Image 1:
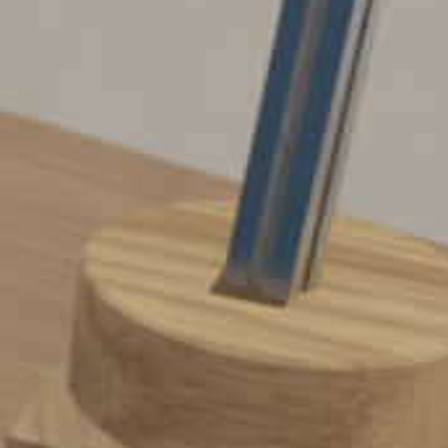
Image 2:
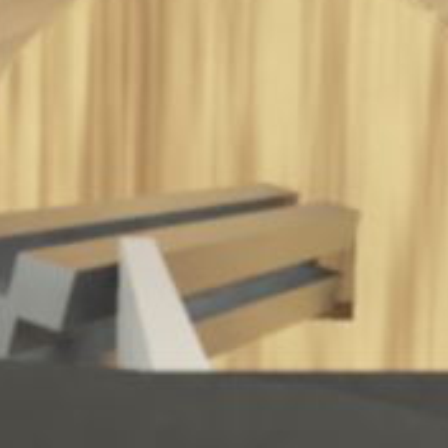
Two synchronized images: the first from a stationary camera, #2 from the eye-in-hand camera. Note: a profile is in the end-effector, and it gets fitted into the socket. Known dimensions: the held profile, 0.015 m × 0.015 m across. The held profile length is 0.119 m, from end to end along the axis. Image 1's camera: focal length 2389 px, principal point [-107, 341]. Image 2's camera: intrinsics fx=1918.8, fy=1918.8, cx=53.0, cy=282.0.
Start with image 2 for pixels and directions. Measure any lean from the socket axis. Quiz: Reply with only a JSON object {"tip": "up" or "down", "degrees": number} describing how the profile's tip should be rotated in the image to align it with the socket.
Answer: {"tip": "up", "degrees": 2}
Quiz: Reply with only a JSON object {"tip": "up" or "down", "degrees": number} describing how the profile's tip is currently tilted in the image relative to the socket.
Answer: {"tip": "down", "degrees": 2}
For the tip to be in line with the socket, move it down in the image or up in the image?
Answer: down
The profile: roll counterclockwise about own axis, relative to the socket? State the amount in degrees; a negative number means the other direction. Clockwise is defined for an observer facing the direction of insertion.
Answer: -14
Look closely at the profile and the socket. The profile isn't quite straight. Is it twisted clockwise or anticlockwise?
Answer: clockwise
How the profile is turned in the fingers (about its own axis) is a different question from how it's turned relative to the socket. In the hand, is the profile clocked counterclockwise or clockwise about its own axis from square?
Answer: clockwise
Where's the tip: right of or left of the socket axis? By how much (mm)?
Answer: left, 0.3 mm
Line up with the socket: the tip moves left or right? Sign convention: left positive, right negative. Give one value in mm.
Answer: -0.3
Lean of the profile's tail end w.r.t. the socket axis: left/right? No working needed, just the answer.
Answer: left
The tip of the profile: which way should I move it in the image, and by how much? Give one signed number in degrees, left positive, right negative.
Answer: 9°
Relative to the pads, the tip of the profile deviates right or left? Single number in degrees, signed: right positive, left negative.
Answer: +21
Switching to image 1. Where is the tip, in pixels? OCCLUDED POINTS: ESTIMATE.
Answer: [269, 284]
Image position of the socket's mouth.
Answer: [253, 287]
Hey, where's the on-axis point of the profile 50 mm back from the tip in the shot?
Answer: [322, 48]
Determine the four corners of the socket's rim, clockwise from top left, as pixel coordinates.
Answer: [224, 266], [298, 281], [283, 309], [207, 293]
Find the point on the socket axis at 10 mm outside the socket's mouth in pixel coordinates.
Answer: [260, 243]
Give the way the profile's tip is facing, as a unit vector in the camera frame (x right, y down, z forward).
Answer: [-0.16, 0.94, 0.30]
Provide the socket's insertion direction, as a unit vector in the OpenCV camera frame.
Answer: [-0.08, 0.90, 0.42]
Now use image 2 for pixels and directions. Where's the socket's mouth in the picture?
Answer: [301, 265]
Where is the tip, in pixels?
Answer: [299, 245]
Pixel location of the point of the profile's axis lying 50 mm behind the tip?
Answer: [201, 269]
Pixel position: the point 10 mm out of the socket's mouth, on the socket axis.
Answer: [295, 274]
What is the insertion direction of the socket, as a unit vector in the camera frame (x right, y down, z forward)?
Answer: [0.22, -0.13, 0.97]
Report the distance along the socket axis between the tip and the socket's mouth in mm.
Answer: 1.3 mm
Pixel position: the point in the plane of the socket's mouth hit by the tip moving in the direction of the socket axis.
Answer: [300, 244]
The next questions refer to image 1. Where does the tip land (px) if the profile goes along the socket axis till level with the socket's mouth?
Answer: [268, 290]
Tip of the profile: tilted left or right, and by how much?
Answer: Left by 4°
